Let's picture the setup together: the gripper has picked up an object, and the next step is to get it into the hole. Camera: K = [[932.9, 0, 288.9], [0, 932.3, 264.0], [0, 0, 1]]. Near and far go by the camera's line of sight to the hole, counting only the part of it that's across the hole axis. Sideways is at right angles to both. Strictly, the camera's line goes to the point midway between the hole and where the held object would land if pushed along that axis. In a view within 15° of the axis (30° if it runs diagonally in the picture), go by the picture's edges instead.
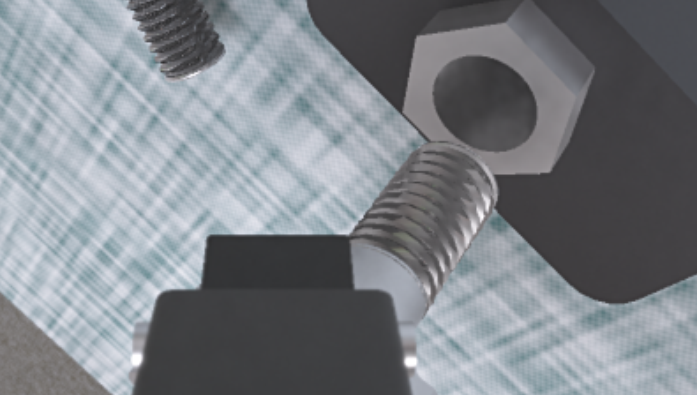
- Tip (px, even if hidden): (453, 179)
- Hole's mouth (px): (483, 105)
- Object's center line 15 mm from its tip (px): (411, 238)
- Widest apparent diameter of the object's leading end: 91 px
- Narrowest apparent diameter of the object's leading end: 65 px
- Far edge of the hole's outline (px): (458, 139)
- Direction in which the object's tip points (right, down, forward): [0.52, -0.64, 0.57]
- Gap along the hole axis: 9.5 mm
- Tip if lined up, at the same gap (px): (459, 137)
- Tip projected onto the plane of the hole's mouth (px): (477, 147)
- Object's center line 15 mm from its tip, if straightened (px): (411, 236)

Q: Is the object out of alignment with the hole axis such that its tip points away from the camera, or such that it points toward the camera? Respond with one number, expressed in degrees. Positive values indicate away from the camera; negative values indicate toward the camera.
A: -1

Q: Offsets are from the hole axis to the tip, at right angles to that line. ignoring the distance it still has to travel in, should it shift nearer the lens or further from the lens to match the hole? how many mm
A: nearer the lens, 7.8 mm

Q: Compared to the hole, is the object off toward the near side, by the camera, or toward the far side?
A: Toward the far side, 7.8 mm.
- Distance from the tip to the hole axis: 8.4 mm
